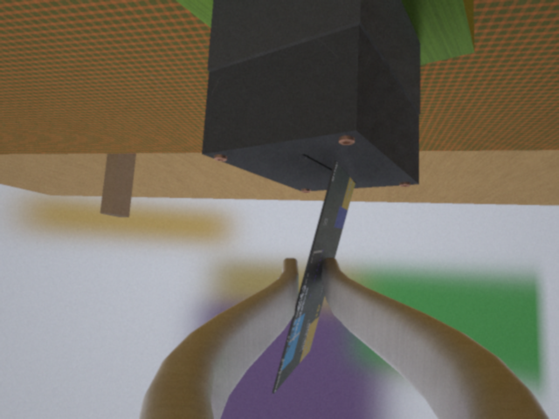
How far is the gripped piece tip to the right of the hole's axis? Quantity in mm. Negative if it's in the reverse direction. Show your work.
Tip at [346, 173], hole at [332, 170]
Gap along the axis ≈ 3.3 mm
Pushed straight in, it lands at [346, 166]
Its miss has a component of 13.9 px to the right
Scale that way ≈ 2.32 px/mm
Offset = 13.9 / 2.32 = 6.0 mm
So: 6.0
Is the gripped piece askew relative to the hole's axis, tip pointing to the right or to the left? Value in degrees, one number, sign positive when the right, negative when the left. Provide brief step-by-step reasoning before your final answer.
Tip at [346, 173]
50 mm back along its center line: [315, 287]
If it were straight, that would be at [343, 293]
The difference has a component of 27.6 px to the left
At about 2.43 px/mm, that's 27.6 / 2.43 = 11.4 mm
Its tail end leans asin(11.4 / 50) = 13° that way, so its tip points to the right
So: 13
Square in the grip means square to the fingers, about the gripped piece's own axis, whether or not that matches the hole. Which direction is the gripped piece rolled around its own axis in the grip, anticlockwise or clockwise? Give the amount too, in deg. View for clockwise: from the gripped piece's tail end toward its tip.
Anticlockwise, 17 degrees
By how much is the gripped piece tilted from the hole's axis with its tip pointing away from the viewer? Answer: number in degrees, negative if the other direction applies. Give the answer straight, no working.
-6
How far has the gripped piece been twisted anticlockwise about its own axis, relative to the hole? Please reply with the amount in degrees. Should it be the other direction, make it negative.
-15
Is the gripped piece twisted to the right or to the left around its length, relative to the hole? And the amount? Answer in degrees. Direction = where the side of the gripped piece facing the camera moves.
Right, 15 degrees
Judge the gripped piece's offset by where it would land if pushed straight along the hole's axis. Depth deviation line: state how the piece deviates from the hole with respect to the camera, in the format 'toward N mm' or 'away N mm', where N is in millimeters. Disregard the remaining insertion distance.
toward 7.8 mm
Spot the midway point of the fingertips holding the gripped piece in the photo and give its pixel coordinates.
[309, 271]
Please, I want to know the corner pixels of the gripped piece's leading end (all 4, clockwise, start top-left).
[335, 161], [337, 161], [355, 182], [353, 182]
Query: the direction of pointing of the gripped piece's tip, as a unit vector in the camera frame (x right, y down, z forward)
[0.26, -0.97, -0.01]
